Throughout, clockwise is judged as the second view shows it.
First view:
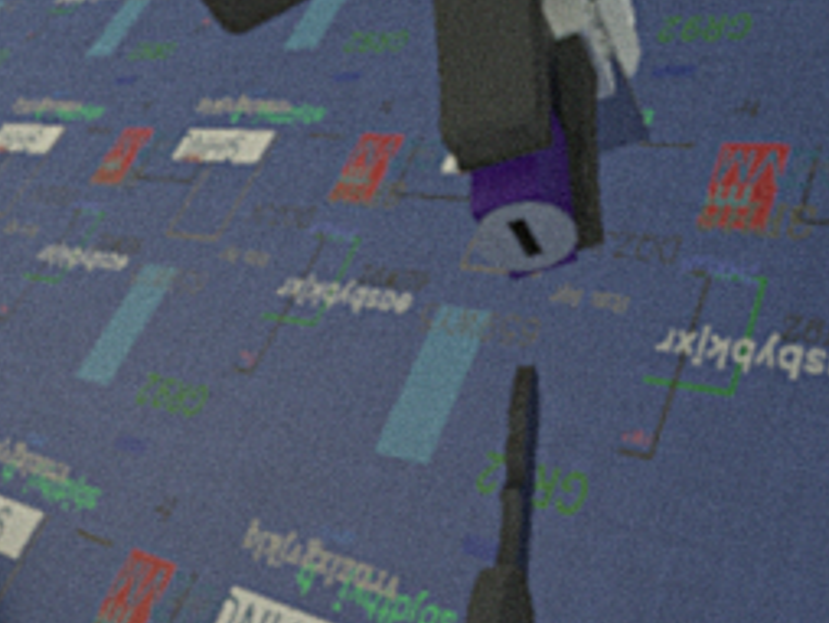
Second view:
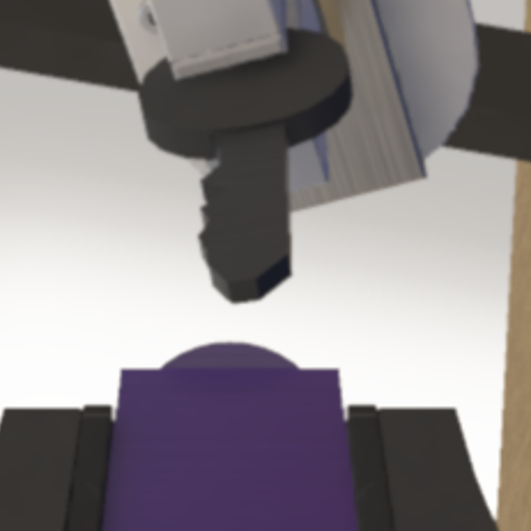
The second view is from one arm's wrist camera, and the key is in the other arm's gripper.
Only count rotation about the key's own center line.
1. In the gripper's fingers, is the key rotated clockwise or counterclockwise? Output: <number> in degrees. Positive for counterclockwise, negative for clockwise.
-7

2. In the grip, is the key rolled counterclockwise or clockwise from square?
Clockwise
